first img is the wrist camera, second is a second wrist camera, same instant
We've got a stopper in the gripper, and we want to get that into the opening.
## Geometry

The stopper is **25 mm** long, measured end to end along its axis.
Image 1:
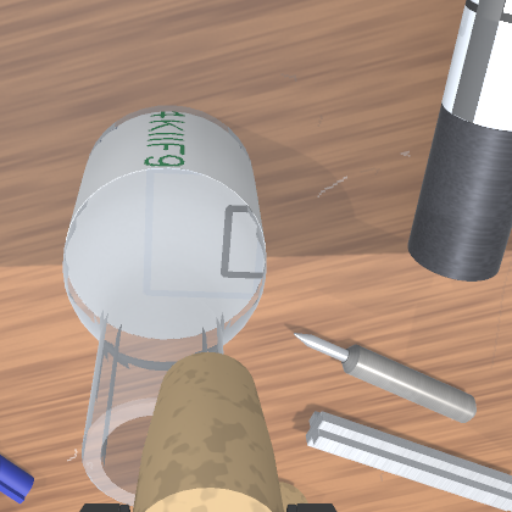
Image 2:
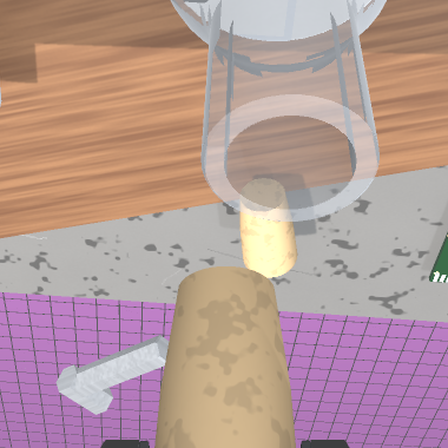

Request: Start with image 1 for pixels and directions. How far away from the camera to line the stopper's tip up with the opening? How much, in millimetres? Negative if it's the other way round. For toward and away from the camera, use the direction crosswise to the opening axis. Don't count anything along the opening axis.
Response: +16.6
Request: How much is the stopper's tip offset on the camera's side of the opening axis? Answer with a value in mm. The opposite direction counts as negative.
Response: +16.6
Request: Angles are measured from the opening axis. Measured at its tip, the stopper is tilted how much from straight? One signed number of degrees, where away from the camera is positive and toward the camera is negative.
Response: +6.0°
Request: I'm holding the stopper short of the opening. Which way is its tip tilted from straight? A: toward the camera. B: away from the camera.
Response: B
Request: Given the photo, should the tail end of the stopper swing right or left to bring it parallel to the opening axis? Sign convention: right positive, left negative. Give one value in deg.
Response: +1.3
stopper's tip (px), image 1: (208, 393)
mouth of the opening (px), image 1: (155, 457)
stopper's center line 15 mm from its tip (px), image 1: (208, 478)
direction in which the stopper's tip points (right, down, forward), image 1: [-0.01, -0.32, 0.95]
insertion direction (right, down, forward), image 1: [-0.03, -0.42, 0.91]
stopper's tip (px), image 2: (226, 292)
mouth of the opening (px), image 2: (290, 165)
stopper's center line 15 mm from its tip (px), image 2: (225, 413)
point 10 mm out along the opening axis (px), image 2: (293, 232)
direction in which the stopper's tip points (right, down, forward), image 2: [0.00, -0.72, 0.69]
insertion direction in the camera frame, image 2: [0.02, -0.64, 0.76]
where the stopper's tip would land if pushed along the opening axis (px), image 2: (227, 254)
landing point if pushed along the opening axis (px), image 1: (207, 362)
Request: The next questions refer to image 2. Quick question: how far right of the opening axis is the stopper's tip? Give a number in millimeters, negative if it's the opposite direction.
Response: -7.7
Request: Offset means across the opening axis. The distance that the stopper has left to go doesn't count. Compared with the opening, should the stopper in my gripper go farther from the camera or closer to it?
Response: It should go closer to the camera.
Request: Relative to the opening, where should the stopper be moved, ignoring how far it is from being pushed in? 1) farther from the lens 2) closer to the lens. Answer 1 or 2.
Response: 2
